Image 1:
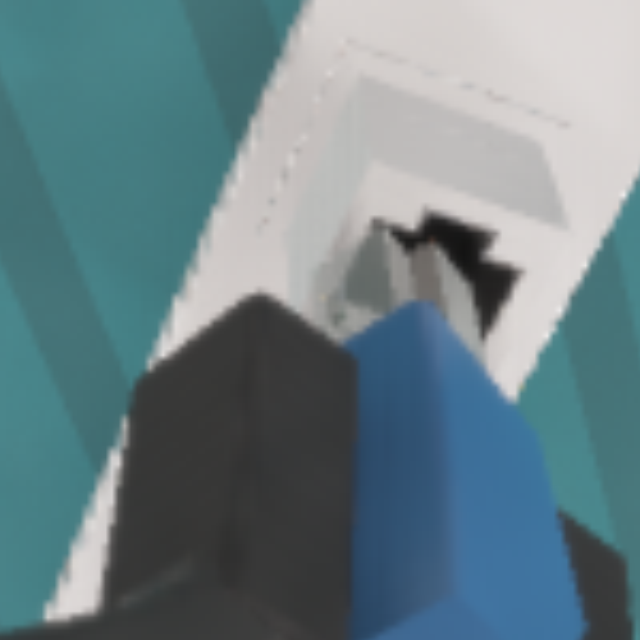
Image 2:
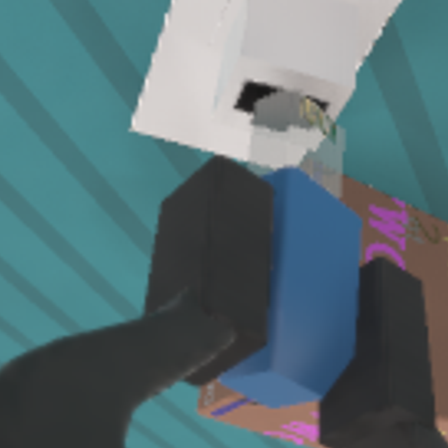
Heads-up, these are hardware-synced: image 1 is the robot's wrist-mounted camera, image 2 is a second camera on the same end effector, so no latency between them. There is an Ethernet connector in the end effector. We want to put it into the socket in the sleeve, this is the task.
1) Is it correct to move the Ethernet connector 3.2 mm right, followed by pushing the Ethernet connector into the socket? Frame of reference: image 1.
No. Turn the Ethernet connector 32 deg counterclockwise, as seen from its back end. Then make that move, and slide it straight in.
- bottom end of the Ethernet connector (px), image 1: (389, 300)
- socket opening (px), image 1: (429, 284)
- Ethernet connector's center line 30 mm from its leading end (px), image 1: (425, 556)
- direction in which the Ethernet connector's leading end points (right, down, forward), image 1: [-0.07, -0.52, 0.85]
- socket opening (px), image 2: (279, 105)
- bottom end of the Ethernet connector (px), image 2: (301, 114)
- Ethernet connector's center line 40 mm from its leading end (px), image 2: (272, 385)
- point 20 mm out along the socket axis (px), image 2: (264, 226)
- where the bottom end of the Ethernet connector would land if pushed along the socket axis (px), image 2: (302, 104)
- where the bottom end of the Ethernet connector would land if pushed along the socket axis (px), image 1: (388, 288)
